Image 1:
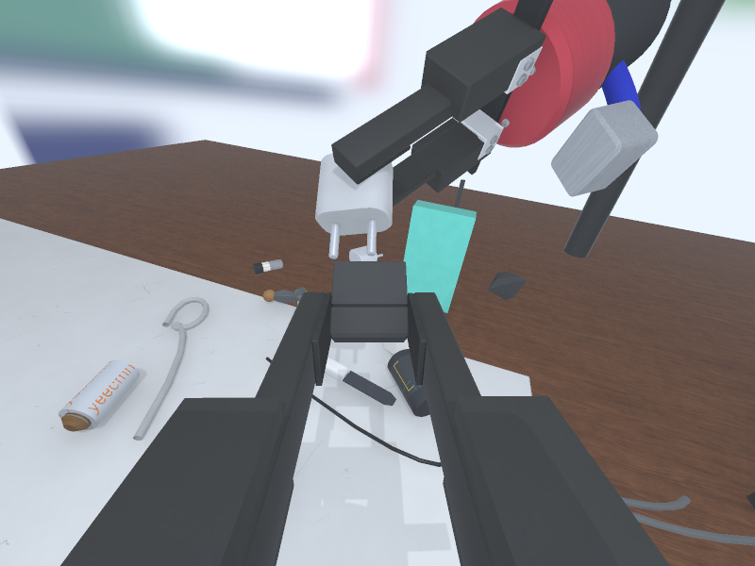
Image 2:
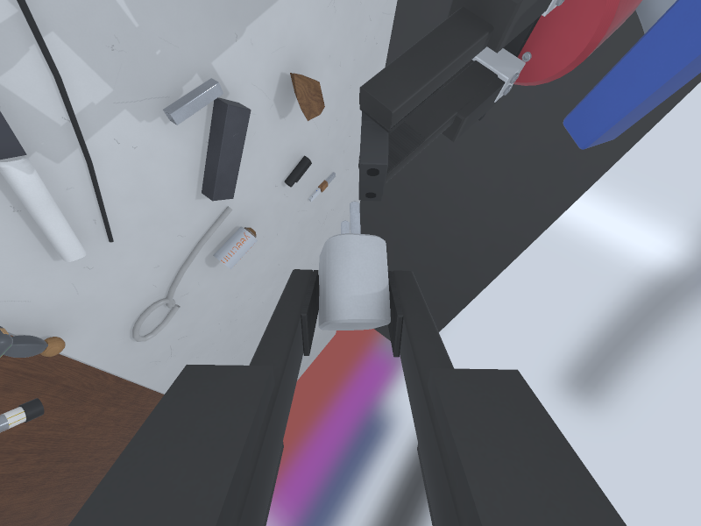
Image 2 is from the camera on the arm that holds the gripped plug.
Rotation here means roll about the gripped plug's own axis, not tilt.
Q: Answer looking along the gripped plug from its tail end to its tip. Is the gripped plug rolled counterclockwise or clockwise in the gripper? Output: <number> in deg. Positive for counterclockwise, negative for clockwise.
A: -14
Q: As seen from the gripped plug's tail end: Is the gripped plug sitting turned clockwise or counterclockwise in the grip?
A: clockwise
